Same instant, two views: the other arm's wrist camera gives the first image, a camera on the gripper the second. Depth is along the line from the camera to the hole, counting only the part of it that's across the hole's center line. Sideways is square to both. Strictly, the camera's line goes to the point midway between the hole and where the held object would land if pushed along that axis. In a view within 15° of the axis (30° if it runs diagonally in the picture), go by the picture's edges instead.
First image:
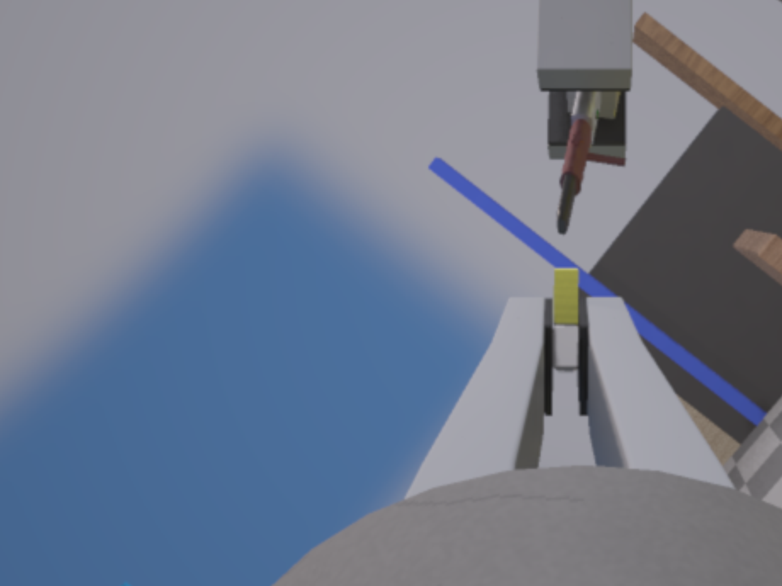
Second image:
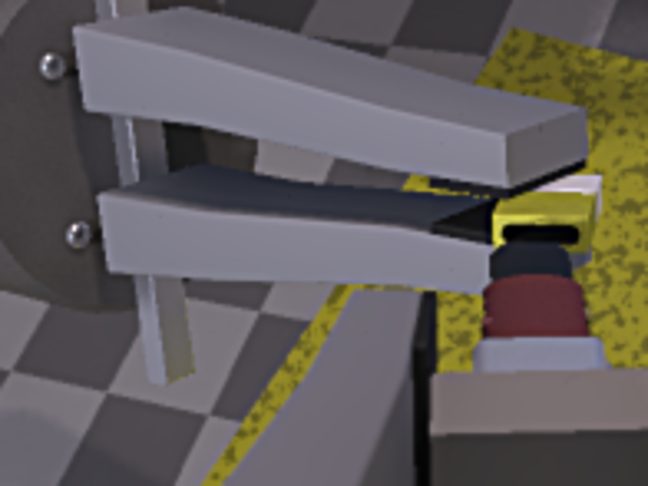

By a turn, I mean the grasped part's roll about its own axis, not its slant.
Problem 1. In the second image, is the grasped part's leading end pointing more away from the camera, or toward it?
Away
